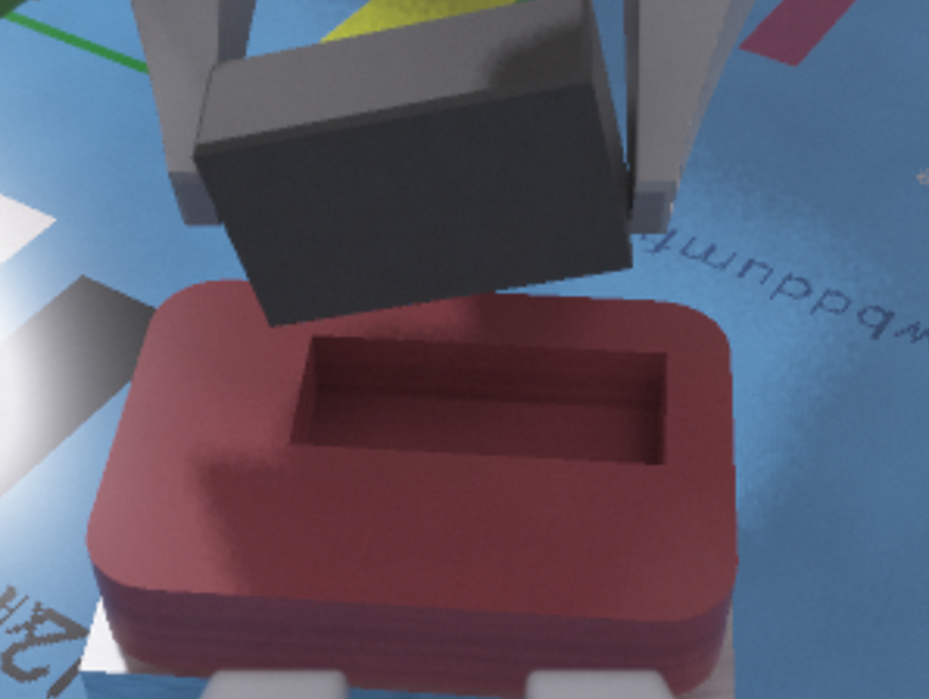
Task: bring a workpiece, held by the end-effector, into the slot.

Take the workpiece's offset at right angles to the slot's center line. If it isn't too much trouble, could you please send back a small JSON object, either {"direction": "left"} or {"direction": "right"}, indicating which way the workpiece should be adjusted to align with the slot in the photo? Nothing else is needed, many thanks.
{"direction": "right"}
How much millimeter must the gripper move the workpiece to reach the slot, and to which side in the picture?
4 mm to the right
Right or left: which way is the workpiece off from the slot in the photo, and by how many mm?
Left, 4 mm
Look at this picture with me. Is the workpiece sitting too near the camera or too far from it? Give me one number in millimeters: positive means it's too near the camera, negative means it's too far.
+3 mm
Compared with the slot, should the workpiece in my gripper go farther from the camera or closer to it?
It should go farther from the camera.
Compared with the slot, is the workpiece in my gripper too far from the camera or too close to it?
It's too close to the camera.
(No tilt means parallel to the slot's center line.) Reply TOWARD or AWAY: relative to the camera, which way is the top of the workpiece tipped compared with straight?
TOWARD
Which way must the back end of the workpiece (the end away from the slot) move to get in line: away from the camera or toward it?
Away from the camera
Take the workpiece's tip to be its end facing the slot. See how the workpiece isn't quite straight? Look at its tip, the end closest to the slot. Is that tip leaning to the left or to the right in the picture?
Right
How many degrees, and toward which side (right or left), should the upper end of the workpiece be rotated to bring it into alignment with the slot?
14° to the right
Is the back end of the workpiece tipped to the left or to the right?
left
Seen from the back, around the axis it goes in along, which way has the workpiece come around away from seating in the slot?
Counterclockwise
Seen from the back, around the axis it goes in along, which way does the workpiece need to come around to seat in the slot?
Clockwise
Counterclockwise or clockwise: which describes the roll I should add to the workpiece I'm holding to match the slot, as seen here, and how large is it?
Clockwise, 3°.
